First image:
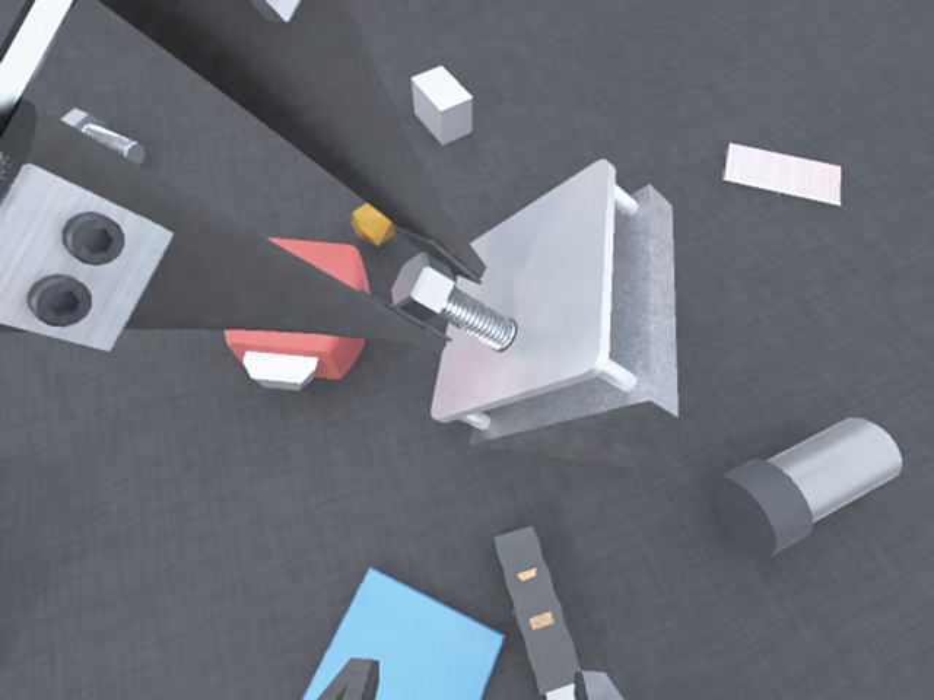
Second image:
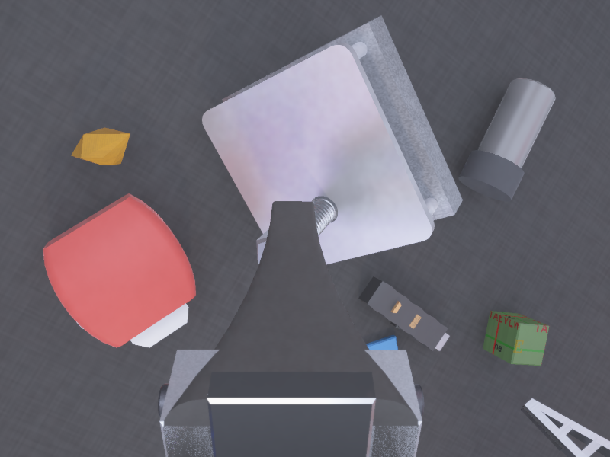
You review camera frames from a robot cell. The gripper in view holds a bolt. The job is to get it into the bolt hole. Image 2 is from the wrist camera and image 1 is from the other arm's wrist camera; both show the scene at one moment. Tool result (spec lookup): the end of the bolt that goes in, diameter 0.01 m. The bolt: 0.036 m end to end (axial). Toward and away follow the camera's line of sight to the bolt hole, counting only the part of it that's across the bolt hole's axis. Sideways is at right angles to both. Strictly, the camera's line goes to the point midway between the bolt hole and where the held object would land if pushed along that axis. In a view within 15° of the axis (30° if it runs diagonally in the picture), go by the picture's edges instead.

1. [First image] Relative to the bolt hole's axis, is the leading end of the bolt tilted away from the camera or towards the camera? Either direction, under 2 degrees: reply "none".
none
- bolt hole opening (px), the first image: (504, 335)
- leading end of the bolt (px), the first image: (504, 335)
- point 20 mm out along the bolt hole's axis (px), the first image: (452, 305)
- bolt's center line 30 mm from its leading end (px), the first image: (423, 288)
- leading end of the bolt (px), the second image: (323, 210)
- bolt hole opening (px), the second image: (323, 209)
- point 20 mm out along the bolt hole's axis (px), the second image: (299, 236)
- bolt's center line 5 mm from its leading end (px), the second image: (317, 216)
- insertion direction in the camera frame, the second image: [0.44, -0.48, 0.76]
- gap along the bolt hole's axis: 0.2 mm
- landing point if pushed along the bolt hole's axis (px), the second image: (323, 209)
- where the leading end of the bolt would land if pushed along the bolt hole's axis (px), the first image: (504, 335)
